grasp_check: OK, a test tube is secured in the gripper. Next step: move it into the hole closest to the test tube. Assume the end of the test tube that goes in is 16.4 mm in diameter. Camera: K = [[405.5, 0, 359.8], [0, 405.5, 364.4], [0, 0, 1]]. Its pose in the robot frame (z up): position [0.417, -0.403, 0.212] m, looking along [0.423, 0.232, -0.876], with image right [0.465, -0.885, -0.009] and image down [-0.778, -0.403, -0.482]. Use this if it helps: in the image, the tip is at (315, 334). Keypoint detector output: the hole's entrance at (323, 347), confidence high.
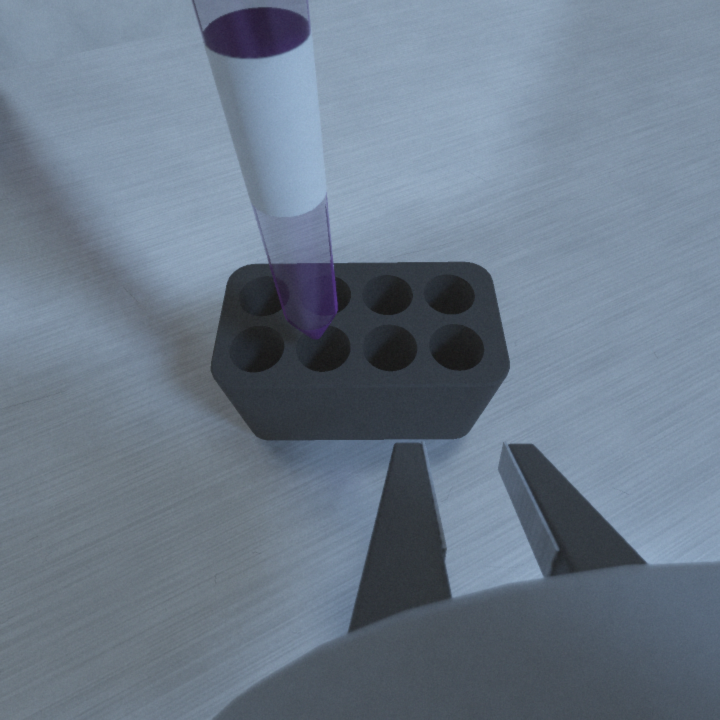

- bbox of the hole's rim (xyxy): [296, 325, 350, 371]
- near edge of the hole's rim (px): (327, 371)
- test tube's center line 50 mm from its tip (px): (292, 212)
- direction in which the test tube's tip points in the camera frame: [0.01, 0.48, 0.88]
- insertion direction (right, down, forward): [0.01, 0.48, 0.88]
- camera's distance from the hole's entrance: 14.6 cm
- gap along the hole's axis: 11 mm
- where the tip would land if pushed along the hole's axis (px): (318, 351)
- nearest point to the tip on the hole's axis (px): (320, 330)
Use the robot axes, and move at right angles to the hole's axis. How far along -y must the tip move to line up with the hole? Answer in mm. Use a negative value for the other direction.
1
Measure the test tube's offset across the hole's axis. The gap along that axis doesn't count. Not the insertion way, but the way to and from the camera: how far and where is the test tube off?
1 mm too close to the camera
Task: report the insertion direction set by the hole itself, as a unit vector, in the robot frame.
[0.00, 0.00, -1.00]
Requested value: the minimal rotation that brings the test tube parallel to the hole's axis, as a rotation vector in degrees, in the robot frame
[0, 0, 0]
